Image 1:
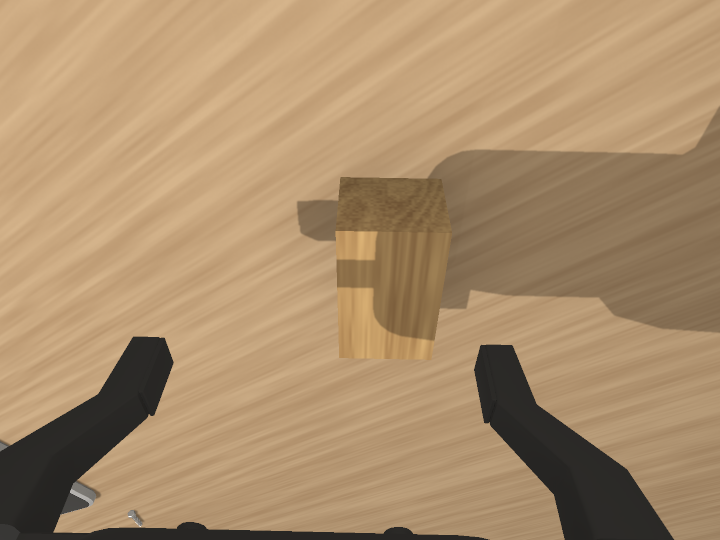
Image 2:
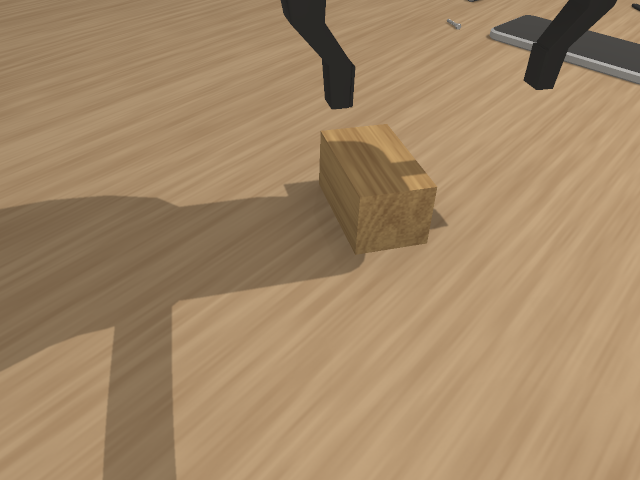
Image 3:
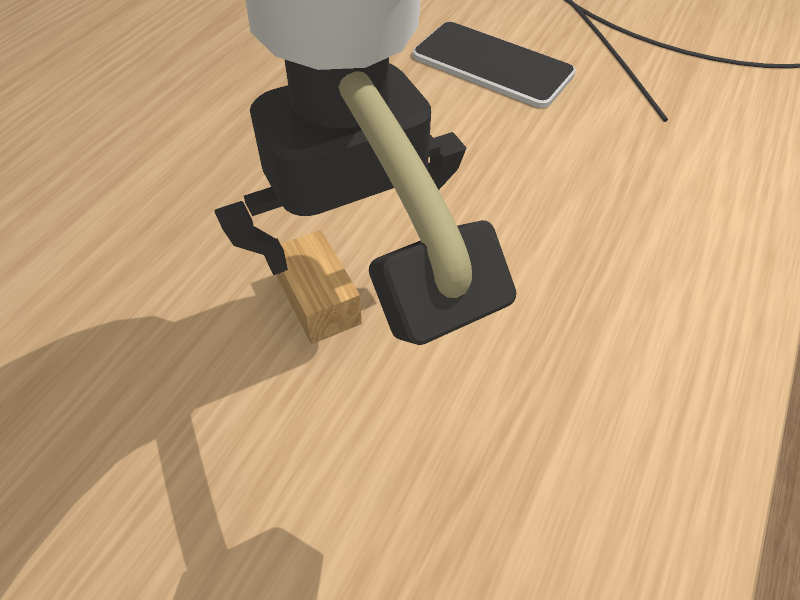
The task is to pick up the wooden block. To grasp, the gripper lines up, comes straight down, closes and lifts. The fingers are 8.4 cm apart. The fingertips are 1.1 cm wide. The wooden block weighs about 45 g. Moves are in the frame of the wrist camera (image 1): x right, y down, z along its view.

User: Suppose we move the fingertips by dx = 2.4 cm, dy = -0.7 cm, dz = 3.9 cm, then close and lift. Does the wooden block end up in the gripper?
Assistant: No

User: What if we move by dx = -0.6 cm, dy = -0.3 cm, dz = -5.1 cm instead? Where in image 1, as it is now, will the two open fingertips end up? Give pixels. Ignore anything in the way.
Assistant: [22, 378] and [513, 390]

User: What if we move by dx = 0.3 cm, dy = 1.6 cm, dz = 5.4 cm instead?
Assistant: [230, 369] and [451, 374]

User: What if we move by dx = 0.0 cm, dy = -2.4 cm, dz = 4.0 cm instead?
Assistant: [212, 263] and [450, 268]
